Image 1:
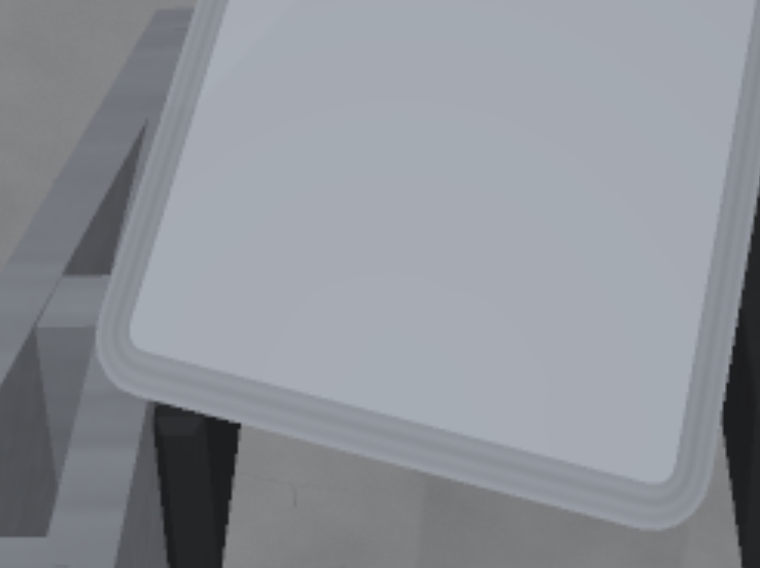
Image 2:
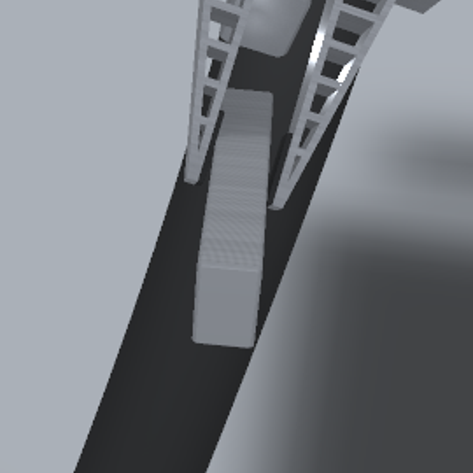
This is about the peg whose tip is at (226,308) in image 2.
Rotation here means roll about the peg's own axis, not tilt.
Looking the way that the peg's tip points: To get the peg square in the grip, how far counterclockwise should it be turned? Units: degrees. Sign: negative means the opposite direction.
14
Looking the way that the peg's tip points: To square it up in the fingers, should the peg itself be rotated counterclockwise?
Yes
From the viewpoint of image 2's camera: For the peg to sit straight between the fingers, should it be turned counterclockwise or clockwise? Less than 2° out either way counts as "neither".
Clockwise
